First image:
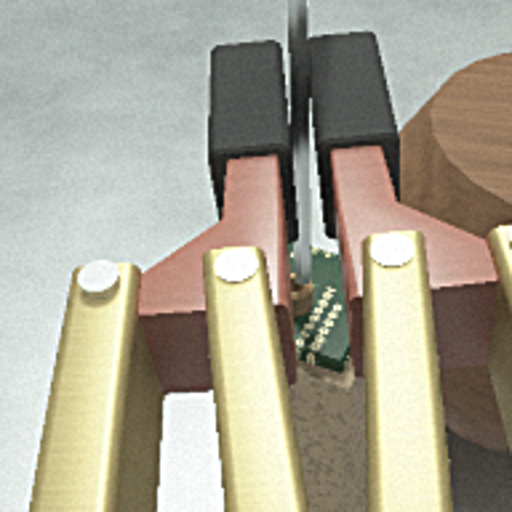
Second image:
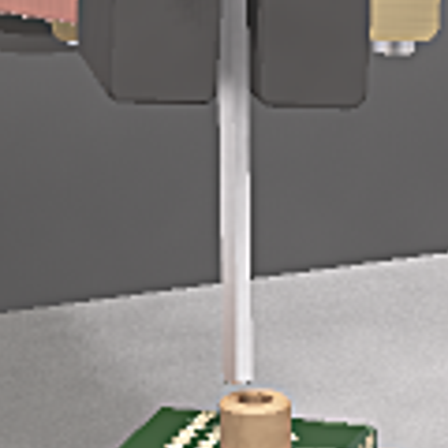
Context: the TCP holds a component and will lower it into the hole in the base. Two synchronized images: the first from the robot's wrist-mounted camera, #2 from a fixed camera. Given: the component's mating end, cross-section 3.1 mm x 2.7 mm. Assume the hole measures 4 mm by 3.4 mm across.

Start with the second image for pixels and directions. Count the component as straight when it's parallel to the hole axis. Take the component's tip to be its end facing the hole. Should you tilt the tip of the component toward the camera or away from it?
away
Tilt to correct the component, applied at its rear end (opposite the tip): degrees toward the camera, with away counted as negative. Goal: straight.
2°
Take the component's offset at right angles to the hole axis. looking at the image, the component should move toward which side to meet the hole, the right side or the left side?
the right side
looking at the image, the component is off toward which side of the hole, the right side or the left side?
the left side
